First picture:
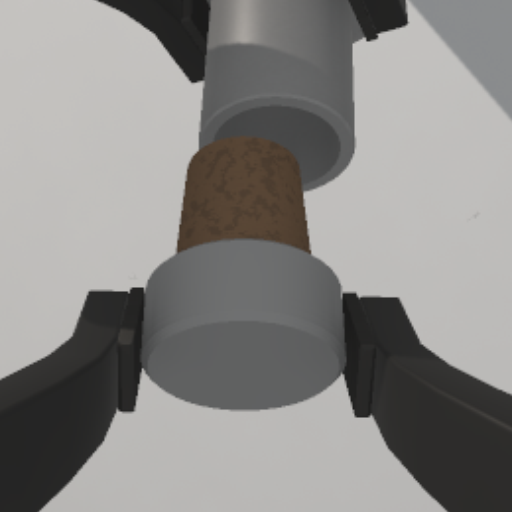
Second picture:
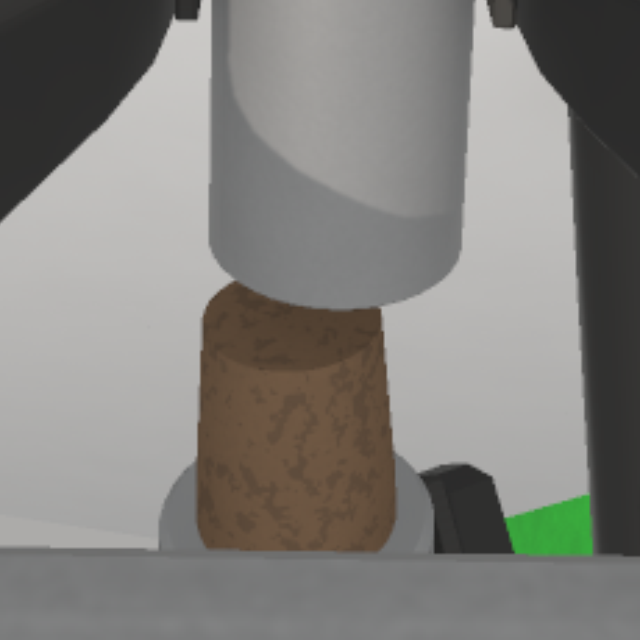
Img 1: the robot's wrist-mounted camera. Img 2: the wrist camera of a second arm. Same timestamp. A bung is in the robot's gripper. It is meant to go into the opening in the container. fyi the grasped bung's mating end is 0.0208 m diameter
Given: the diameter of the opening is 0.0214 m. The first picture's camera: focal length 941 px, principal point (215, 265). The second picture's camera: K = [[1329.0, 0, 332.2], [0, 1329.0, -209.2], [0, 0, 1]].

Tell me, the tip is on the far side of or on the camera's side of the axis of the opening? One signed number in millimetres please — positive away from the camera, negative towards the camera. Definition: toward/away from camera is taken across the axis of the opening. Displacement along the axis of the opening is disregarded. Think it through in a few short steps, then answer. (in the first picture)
The first picture: tip at (243, 174), opening at (276, 149)
The second picture: tip at (292, 315), opening at (334, 238)
Let g be the gap along the axis, d the offset away from the first picture's camera, and s the offset to the right in the first picture
s ≈ -5.3 mm
In the first picture it looks 4.1 mm out along the axis: 0.77 g + 0.64 d + 0.01 s = 4.1
In the second picture it looks 7.6 mm out along the axis: 0.86 g - 0.45 d - 0.21 s = 7.6
Solving: g = 6.7 mm, d = -1.6 mm
Answer: -1.6
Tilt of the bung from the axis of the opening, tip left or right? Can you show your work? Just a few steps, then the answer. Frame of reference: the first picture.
Tip at (243, 174)
30 mm back along its center line: (243, 334)
If it were straight, that would be at (234, 336)
The difference has a component of 8.6 px right
At about 6.88 px/mm, that's 8.6 / 6.88 = 1.2 mm
Its rear end leans asin(1.2 / 30) = 2° that way, so its tip points left
Answer: left
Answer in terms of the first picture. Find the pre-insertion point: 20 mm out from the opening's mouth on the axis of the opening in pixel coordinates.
(273, 248)
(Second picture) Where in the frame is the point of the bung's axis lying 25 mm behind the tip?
(297, 527)
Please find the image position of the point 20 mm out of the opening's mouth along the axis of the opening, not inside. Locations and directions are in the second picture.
(329, 409)
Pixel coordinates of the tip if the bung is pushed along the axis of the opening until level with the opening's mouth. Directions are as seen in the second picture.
(293, 255)
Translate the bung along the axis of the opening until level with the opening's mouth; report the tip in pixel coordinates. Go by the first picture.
(245, 142)
